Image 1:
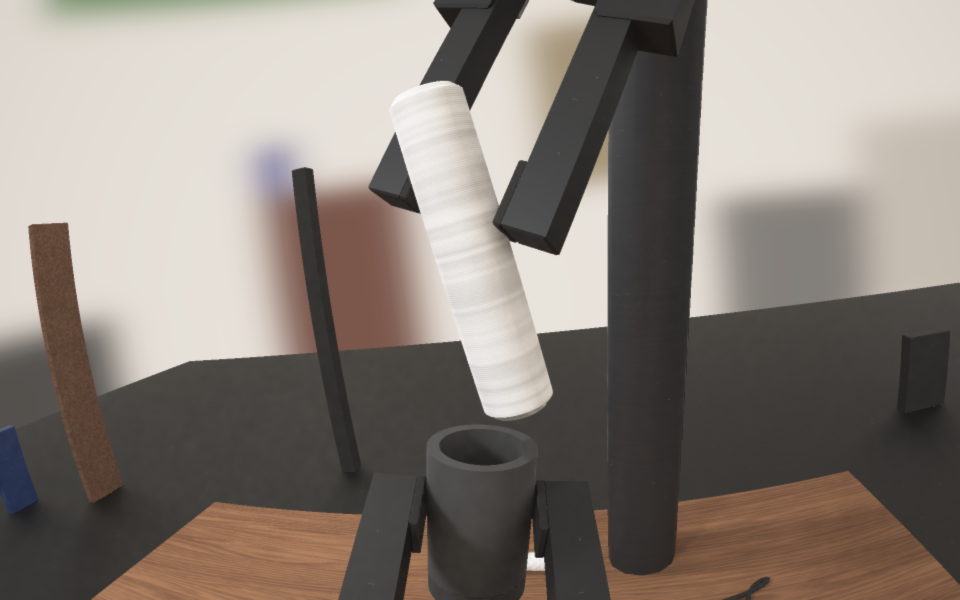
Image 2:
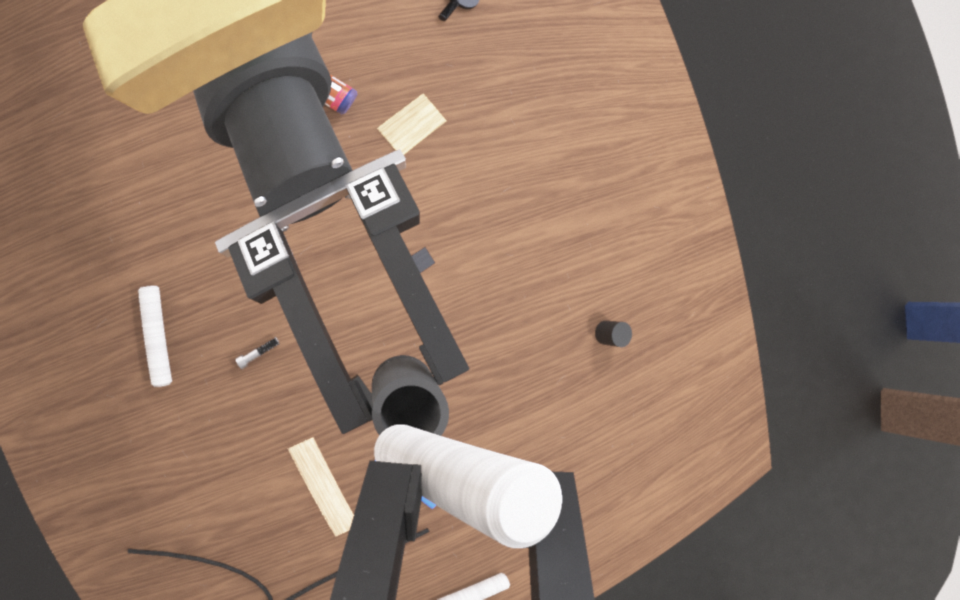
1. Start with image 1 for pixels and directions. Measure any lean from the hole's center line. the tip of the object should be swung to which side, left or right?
left

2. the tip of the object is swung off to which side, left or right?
right

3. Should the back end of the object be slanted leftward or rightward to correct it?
It should be slanted rightward.

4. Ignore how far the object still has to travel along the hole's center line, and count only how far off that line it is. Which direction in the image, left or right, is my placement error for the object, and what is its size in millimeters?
Right, 9.3 mm

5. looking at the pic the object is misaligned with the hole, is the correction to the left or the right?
to the left

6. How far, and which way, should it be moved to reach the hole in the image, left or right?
9.3 mm left

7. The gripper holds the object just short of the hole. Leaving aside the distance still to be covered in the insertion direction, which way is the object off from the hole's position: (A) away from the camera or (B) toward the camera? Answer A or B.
A

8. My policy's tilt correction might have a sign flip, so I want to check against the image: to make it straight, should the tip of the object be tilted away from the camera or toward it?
The tip should be tilted toward the camera.

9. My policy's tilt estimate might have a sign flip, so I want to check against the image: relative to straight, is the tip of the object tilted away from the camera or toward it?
The tip is tilted away from the camera.

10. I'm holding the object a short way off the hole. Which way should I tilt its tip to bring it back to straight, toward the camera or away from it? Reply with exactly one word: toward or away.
toward
